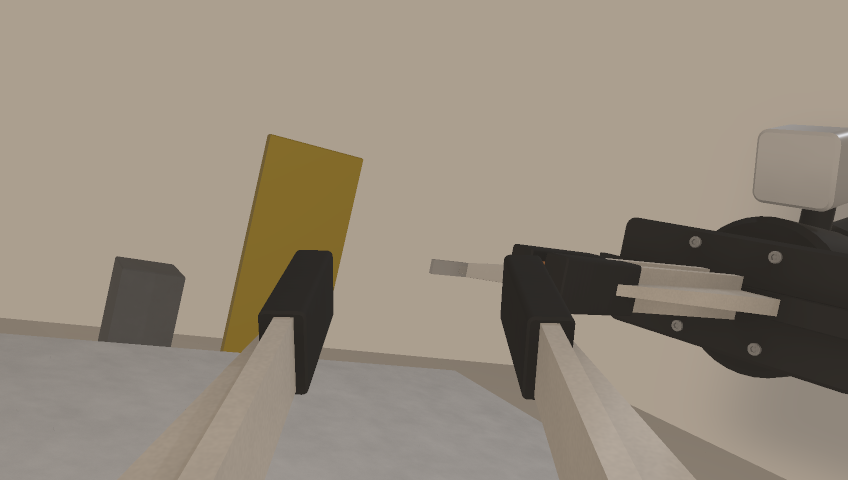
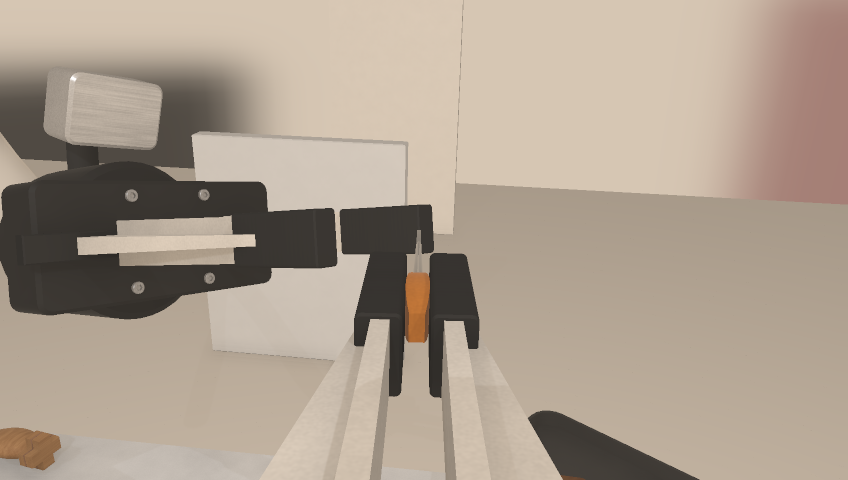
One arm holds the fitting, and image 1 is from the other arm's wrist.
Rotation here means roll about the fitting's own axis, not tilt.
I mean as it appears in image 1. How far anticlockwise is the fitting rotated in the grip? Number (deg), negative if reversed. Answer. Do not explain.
0
